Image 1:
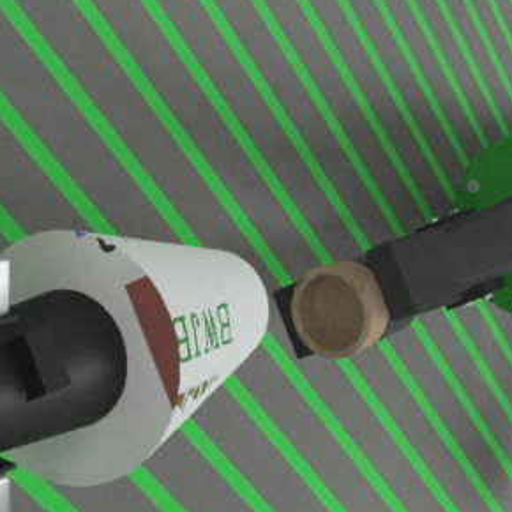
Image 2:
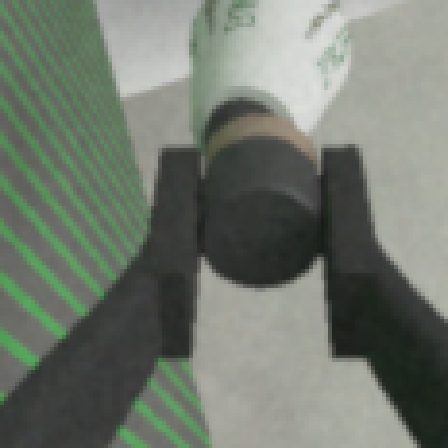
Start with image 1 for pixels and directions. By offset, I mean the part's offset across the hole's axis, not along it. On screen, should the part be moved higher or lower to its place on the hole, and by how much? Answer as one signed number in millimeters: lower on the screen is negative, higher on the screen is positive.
-9 mm
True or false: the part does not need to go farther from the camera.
True
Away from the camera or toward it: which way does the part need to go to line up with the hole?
toward
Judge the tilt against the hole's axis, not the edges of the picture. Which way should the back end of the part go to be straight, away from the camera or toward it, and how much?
Away from the camera, 8 degrees.
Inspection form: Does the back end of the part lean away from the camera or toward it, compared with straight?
The back end leans 8° toward the camera.
